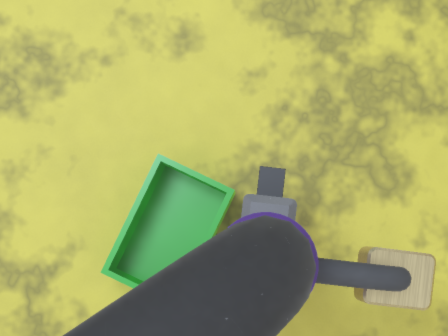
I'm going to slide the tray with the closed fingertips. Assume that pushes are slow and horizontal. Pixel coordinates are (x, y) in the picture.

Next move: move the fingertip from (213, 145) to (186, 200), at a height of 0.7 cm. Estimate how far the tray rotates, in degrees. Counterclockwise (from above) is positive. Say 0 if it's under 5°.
0
